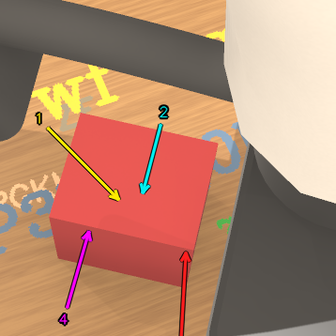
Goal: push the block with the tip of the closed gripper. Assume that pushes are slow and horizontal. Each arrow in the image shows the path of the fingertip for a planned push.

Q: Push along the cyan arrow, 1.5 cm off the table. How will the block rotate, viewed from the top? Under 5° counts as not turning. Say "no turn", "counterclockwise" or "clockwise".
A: no turn

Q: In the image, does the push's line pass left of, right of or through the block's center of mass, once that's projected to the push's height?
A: Through it

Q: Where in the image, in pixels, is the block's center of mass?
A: (134, 203)

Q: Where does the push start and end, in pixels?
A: From (160, 124) to (142, 192)
